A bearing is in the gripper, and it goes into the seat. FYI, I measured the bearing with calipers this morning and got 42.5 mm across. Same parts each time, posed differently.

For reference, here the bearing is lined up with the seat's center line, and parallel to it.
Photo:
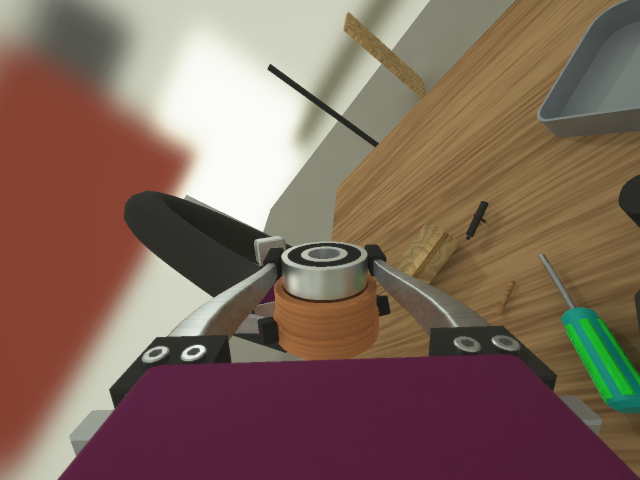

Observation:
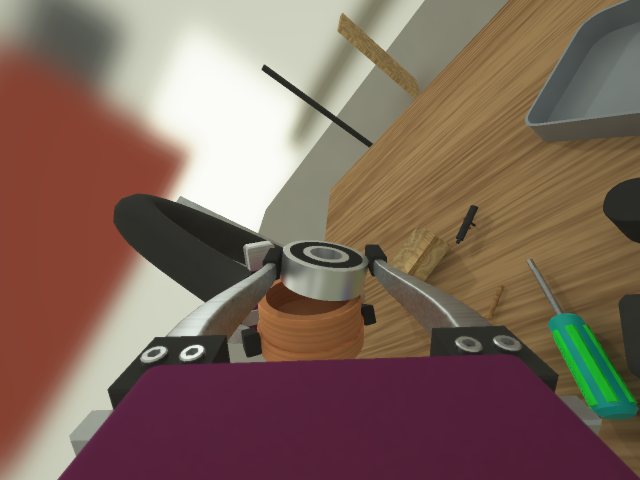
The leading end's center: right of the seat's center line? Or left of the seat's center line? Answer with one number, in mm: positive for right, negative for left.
7

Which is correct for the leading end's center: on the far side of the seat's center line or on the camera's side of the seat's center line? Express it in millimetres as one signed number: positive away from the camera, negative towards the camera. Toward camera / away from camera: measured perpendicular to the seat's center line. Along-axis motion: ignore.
3

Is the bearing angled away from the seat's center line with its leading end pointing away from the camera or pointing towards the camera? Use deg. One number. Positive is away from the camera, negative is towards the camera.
1
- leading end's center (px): (322, 279)
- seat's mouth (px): (309, 292)
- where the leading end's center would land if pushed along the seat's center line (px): (322, 289)

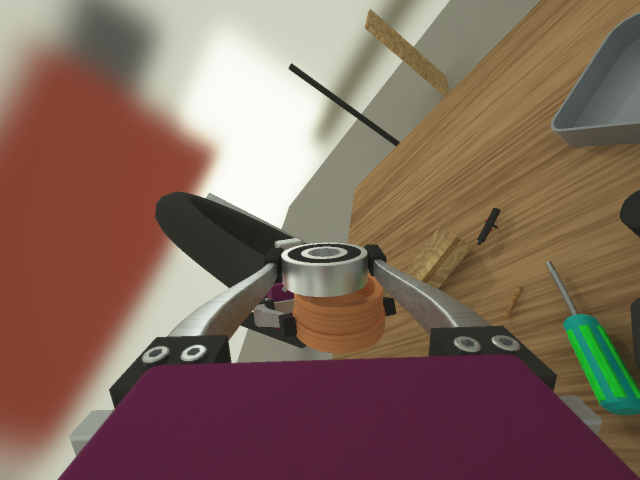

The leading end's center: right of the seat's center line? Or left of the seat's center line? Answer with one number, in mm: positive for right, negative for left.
-7

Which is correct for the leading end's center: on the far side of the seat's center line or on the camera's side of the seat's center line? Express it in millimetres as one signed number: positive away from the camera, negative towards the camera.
-19

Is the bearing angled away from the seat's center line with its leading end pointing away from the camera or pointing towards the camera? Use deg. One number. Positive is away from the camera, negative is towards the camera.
-4
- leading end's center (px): (325, 279)
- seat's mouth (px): (337, 284)
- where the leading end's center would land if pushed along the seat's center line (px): (325, 301)

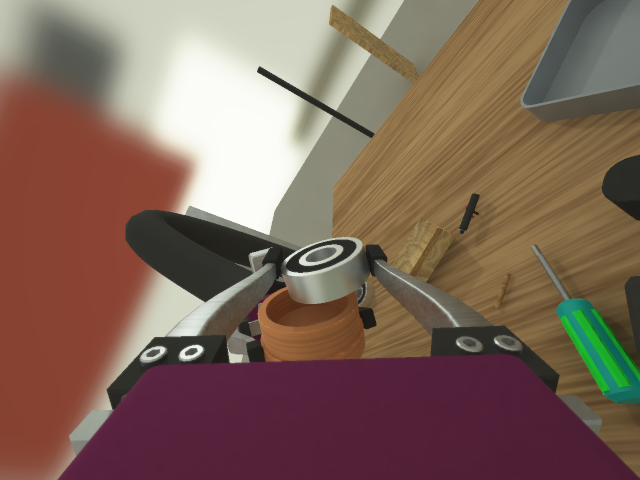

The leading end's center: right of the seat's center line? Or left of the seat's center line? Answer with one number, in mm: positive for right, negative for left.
13

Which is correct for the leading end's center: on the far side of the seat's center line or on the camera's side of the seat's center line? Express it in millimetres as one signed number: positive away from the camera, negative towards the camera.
1

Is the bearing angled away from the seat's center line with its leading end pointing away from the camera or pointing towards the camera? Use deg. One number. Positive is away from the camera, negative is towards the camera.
1
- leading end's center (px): (329, 279)
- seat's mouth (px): (307, 302)
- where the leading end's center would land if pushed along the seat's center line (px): (331, 297)

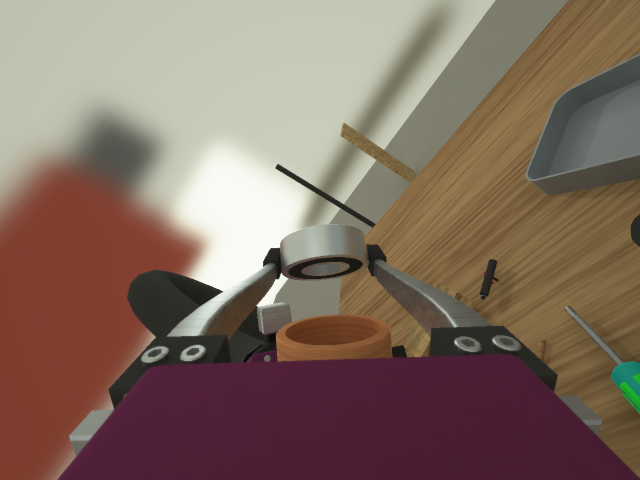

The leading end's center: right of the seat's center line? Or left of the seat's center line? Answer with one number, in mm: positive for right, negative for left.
-1

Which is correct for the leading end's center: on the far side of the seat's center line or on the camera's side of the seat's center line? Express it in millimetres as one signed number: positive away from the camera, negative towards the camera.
7

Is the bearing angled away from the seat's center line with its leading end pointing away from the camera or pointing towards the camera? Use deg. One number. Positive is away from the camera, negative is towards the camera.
-21
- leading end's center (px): (325, 269)
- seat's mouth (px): (332, 328)
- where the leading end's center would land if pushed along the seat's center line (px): (329, 324)

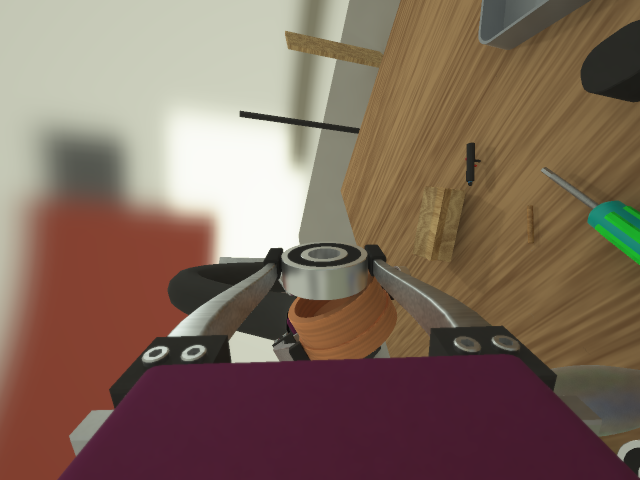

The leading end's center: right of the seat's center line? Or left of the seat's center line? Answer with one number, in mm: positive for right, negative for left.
1

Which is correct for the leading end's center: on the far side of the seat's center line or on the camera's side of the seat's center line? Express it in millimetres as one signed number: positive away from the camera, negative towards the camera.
-7

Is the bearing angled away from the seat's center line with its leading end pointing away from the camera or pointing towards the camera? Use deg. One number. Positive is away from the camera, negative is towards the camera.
7
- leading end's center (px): (325, 280)
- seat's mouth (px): (329, 291)
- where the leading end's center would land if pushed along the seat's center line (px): (333, 295)

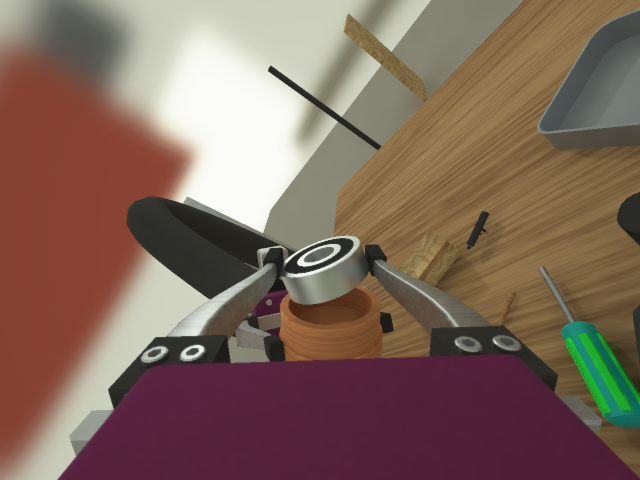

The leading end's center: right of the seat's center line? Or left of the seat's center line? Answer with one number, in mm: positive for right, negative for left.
0

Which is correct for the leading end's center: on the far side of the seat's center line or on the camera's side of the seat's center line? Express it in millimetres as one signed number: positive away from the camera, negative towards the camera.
0

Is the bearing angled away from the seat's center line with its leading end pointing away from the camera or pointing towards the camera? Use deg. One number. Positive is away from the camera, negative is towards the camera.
2
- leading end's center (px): (328, 279)
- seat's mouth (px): (330, 301)
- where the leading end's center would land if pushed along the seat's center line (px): (329, 301)

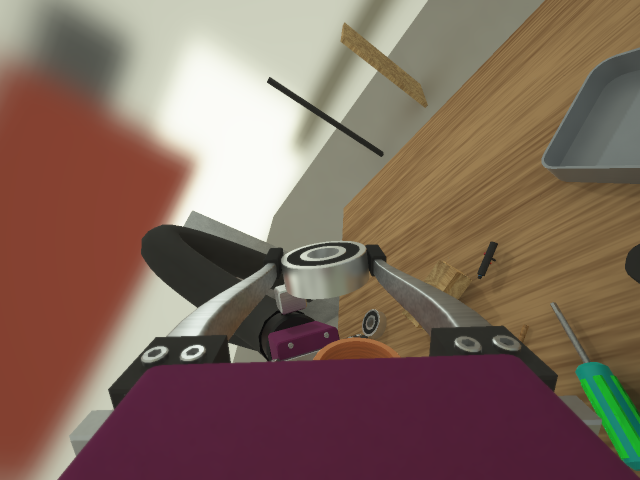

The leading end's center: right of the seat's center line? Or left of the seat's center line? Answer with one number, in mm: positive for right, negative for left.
-13

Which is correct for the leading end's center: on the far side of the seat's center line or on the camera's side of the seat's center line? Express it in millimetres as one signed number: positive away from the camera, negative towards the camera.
-1

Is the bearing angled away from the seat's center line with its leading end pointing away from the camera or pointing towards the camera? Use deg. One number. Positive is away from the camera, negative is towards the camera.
-1
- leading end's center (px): (327, 279)
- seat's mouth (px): (357, 364)
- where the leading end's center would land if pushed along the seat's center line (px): (333, 366)
